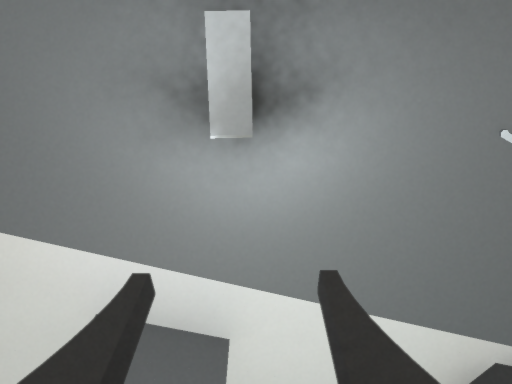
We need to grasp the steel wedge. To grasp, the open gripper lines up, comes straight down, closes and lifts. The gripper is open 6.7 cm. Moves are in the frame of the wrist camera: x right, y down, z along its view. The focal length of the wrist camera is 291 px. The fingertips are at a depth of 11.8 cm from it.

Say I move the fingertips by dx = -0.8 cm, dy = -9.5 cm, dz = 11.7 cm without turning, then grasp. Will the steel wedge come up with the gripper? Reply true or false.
true

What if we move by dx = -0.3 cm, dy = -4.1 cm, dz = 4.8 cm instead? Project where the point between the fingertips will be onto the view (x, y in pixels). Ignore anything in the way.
(236, 182)

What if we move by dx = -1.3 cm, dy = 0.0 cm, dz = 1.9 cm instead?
(211, 269)
